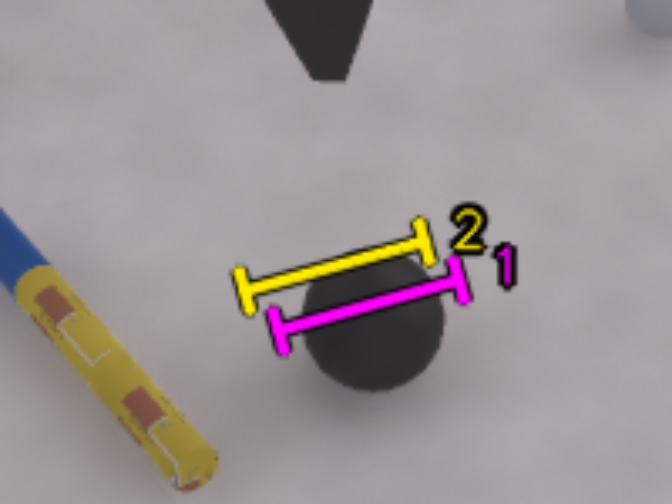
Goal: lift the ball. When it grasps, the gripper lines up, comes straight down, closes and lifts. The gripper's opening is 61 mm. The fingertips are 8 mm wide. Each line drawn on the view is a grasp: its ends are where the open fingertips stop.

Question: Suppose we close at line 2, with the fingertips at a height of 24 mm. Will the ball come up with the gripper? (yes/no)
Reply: no
